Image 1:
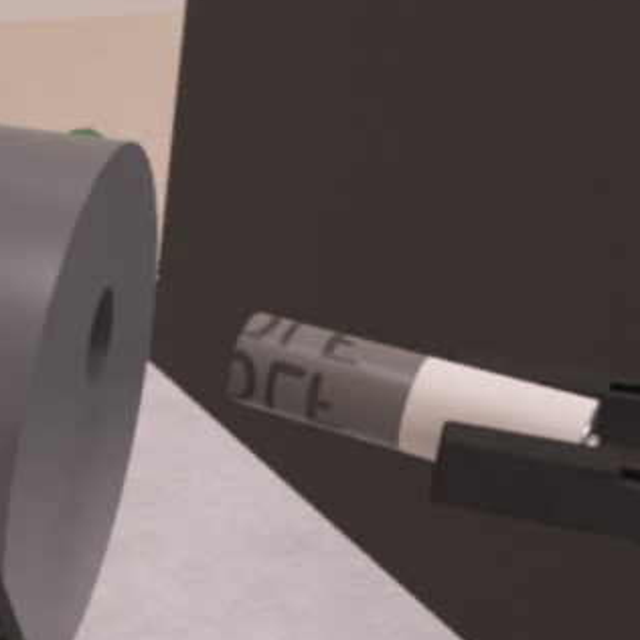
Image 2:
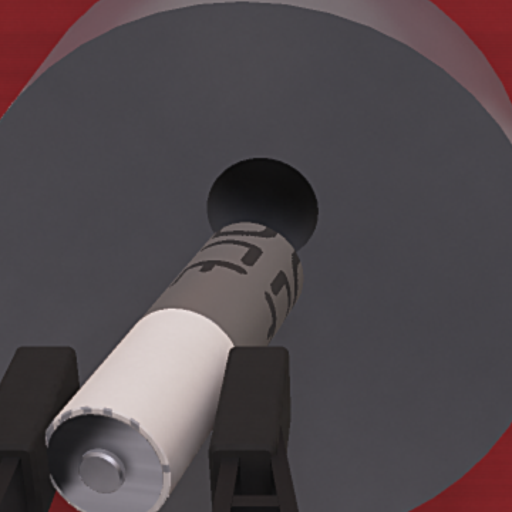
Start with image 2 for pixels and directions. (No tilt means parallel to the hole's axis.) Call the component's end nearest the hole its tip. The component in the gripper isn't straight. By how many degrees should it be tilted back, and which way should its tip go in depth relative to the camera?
3°, tip away from the camera

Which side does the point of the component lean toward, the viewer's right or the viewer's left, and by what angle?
The viewer's right, 13°

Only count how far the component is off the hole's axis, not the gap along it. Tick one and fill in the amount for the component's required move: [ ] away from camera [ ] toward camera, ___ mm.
Away from camera, 0.8 mm

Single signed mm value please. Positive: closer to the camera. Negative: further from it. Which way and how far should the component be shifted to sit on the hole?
-0.8
